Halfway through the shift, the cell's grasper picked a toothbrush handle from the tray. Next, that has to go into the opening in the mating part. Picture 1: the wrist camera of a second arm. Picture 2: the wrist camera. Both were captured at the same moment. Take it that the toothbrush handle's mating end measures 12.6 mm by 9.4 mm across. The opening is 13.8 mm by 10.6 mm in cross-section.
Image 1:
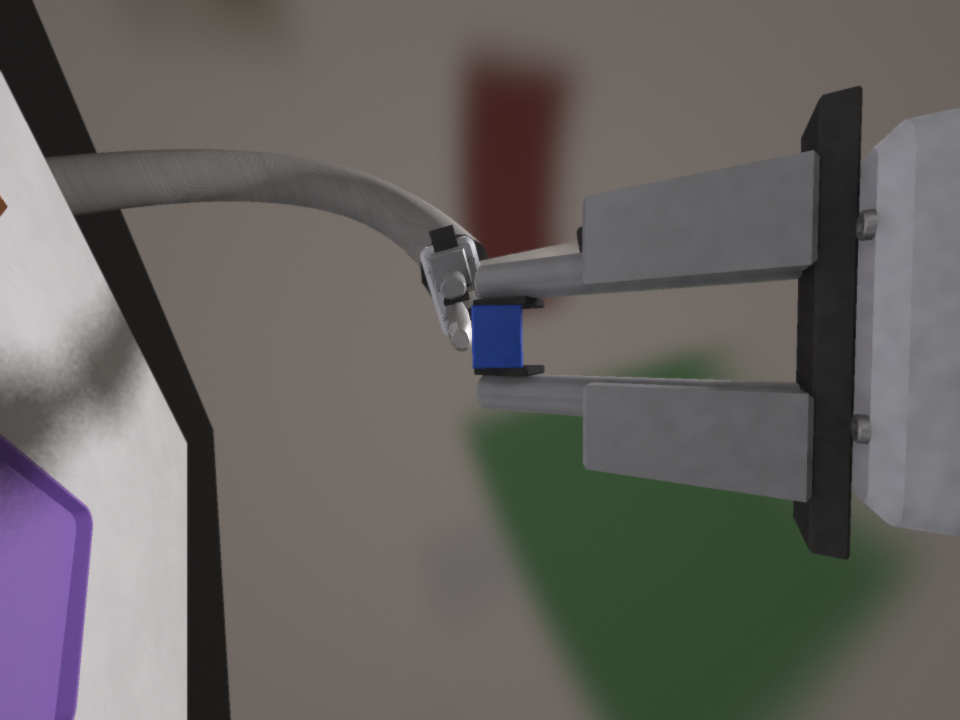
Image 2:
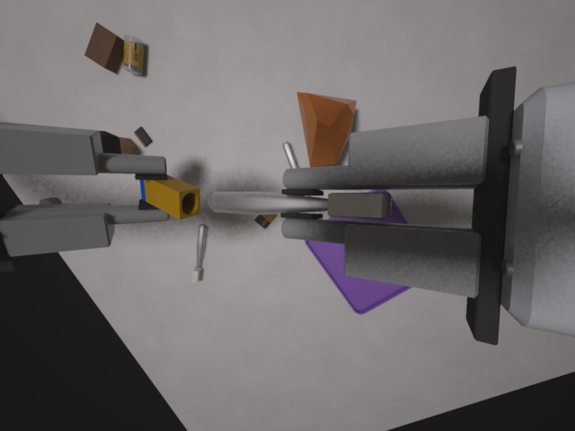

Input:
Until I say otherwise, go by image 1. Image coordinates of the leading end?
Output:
(461, 339)
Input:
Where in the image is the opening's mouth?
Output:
(493, 338)
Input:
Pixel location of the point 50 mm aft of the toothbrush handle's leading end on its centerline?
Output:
(459, 313)
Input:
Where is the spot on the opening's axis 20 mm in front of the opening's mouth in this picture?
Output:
(492, 338)
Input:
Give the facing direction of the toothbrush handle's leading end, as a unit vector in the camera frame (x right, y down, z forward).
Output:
[0.06, 0.31, -0.95]
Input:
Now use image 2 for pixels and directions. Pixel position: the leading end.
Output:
(212, 201)
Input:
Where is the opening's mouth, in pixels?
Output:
(190, 203)
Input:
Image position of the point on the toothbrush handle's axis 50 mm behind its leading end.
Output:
(280, 203)
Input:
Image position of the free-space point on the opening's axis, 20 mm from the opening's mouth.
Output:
(213, 214)
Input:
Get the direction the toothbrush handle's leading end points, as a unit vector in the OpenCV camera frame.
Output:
[-0.87, -0.05, 0.49]
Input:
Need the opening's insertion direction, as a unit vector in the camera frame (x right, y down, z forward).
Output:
[-0.83, -0.32, 0.46]
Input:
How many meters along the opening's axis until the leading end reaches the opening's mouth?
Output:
0.0043 m
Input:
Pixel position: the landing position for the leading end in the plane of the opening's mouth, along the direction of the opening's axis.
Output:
(207, 199)
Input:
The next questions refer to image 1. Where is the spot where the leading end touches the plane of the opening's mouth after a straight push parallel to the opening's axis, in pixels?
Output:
(460, 338)
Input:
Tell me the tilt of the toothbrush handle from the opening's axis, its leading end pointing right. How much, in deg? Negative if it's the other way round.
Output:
4
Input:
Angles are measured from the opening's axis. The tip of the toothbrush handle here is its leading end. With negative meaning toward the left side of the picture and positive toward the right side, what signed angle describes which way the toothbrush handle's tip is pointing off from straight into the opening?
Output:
+4°
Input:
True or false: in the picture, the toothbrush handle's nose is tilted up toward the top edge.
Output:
False
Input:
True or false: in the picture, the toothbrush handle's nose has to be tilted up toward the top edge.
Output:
True
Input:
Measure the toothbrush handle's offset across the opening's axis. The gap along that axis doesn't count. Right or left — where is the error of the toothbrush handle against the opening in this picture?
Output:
Left
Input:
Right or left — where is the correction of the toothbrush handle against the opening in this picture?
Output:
Right
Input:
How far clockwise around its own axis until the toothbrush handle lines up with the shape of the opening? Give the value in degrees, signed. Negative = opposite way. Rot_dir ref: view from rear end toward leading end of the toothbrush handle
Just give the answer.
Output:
-14
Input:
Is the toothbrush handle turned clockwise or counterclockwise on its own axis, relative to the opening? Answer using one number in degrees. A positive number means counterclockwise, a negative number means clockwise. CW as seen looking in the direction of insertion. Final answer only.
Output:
-14
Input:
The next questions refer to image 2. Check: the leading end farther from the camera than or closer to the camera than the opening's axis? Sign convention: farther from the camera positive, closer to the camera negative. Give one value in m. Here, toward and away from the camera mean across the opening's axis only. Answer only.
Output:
0.0105
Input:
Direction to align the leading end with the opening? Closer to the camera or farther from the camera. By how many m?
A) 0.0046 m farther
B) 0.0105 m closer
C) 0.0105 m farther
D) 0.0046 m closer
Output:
B
